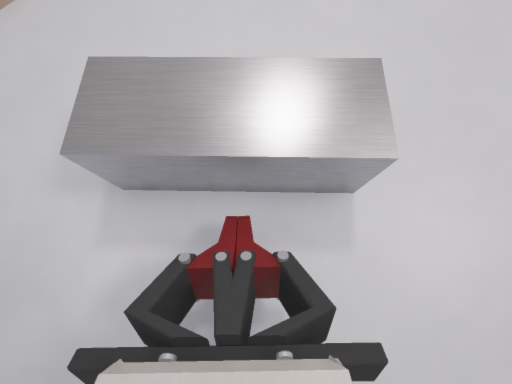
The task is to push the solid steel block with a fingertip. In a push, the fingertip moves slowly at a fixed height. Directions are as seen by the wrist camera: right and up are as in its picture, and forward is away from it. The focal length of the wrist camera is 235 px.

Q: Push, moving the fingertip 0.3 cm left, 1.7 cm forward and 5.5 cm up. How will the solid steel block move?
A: It slides along with almost no turn.

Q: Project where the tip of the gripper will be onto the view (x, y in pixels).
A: (236, 137)

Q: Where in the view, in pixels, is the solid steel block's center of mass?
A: (235, 132)

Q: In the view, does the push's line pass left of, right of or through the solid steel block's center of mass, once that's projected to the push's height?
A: Through it
